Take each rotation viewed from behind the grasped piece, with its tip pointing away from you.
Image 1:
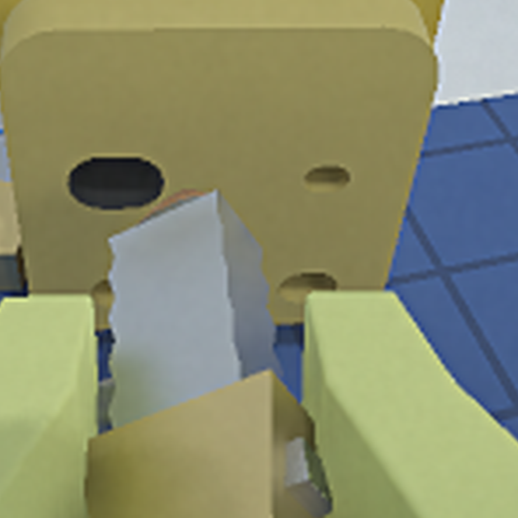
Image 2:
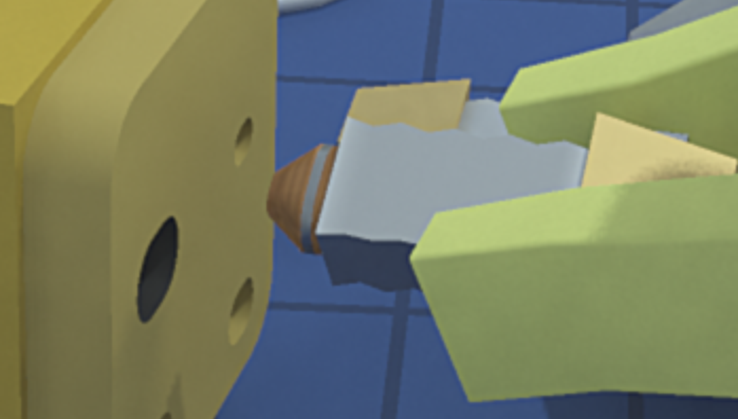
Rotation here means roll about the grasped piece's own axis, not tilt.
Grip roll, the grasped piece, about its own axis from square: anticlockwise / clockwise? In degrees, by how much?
Anticlockwise, 28°
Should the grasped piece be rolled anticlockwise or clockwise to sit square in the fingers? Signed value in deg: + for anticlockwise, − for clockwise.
-28
